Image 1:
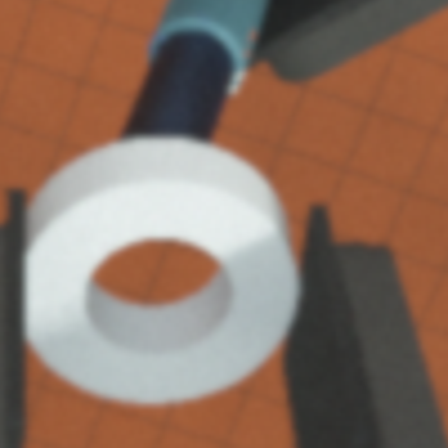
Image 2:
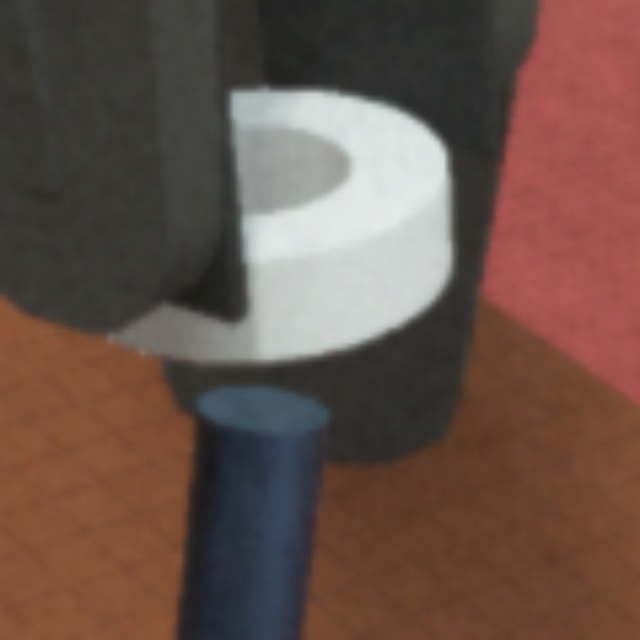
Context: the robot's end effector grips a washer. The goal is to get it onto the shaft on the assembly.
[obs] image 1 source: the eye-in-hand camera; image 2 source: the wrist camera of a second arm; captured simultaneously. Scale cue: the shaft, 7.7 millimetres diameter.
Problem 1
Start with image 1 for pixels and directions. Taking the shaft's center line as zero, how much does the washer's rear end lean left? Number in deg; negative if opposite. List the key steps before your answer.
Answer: Leading end at [153, 249]
10 mm back along its center line: [161, 328]
If it were straight, that would be at [127, 323]
The difference has a component of 33.5 px right
At about 13.19 px/mm, that's 33.5 / 13.19 = 2.5 mm
Its rear end leans asin(2.5 / 10) = 14° that way, so its leading end points left
So: -14
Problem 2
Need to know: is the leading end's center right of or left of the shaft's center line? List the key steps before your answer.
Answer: Leading end at [153, 249], shaft at [149, 185]
Gap along the axis ≈ 8.9 mm
Pushed straight on, it lands at [175, 189]
Its miss has a component of 26.1 px right
Scale that way ≈ 11.98 px/mm
Offset = 26.1 / 11.98 = 2.2 mm
So: Right
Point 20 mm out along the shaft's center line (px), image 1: [95, 326]
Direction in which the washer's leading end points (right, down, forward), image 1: [0.02, -0.60, 0.80]
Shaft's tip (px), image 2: [263, 409]
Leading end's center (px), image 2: [255, 268]
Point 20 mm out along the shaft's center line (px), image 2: [296, 71]
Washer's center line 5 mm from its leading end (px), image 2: [248, 188]
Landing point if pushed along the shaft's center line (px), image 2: [240, 418]
